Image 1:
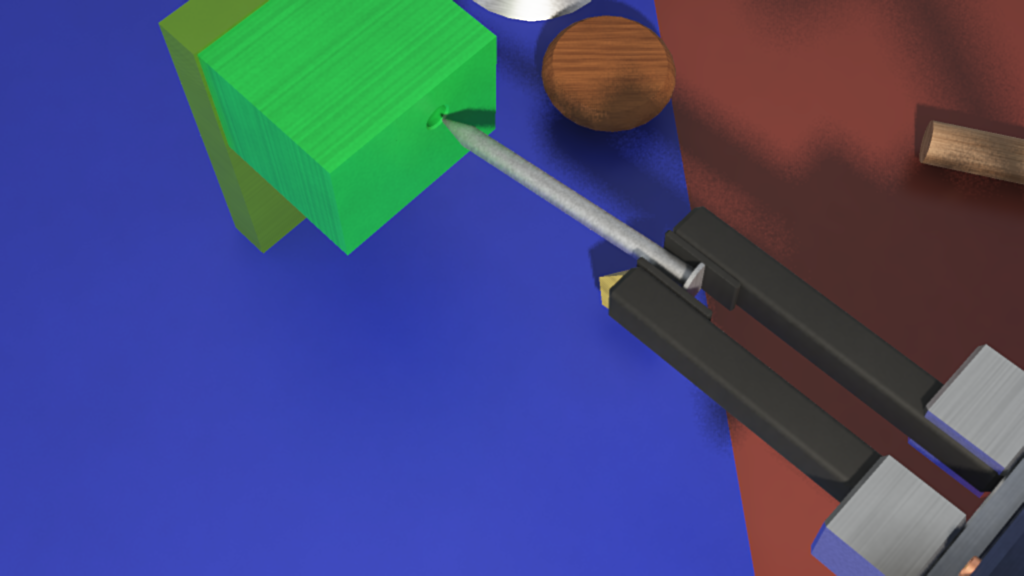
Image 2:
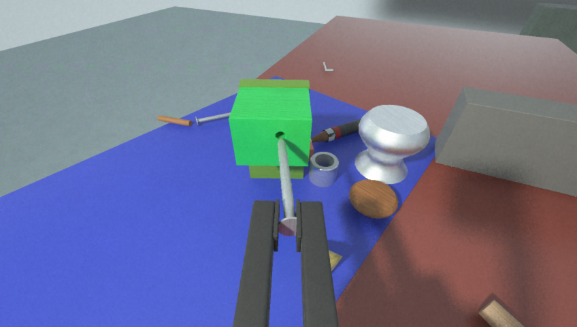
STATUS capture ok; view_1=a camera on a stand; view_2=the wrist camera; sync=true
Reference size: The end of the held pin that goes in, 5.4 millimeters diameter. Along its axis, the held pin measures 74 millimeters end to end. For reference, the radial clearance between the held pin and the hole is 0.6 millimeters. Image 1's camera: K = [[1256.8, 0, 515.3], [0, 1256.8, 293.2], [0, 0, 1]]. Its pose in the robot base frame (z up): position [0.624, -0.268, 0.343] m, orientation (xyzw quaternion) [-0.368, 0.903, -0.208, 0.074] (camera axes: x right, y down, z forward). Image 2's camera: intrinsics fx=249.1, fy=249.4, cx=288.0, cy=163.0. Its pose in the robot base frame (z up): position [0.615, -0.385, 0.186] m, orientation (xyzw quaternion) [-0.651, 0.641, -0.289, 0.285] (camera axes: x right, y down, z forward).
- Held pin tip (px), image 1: [442, 119]
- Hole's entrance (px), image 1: [437, 117]
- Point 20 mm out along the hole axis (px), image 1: [496, 167]
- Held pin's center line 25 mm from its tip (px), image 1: [523, 172]
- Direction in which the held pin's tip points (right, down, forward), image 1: [-0.78, -0.54, 0.33]
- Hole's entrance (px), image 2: [280, 136]
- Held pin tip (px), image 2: [281, 137]
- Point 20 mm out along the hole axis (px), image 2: [279, 155]
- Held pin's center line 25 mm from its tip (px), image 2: [283, 159]
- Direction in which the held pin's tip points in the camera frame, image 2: [-0.08, -0.61, 0.79]
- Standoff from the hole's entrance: 1.4 mm
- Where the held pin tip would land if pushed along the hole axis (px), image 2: [281, 136]
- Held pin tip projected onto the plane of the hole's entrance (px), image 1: [438, 116]

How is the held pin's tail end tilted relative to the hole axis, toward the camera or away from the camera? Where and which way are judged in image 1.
Toward

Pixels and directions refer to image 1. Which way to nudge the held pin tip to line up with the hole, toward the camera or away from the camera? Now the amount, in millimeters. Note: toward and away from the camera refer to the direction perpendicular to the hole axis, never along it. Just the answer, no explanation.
0.2 mm toward

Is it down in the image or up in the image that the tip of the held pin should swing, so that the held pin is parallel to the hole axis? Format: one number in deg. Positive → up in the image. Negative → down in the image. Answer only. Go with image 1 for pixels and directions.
7

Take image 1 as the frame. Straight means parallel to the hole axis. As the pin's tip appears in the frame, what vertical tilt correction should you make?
Tip tilted up

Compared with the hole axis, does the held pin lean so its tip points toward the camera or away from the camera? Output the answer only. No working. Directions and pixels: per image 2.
Away
